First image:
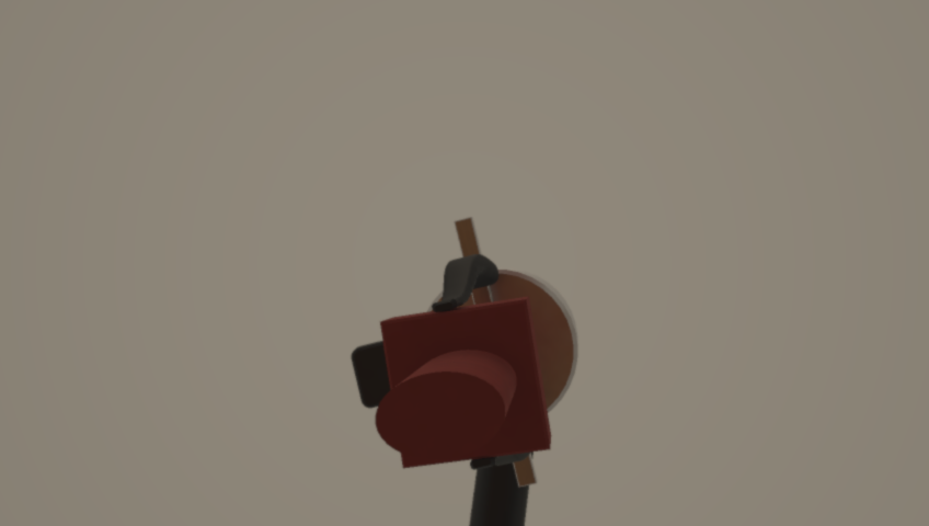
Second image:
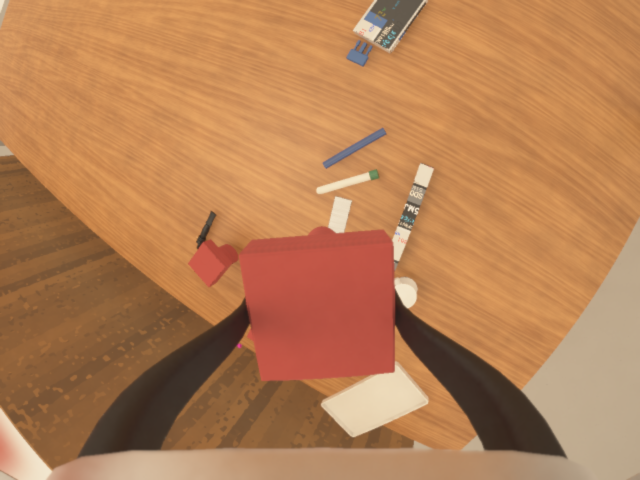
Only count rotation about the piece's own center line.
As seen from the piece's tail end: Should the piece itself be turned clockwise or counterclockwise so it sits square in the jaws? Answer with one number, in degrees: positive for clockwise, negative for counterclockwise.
+5
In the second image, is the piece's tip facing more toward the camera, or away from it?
Away
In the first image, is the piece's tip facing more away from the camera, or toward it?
Toward
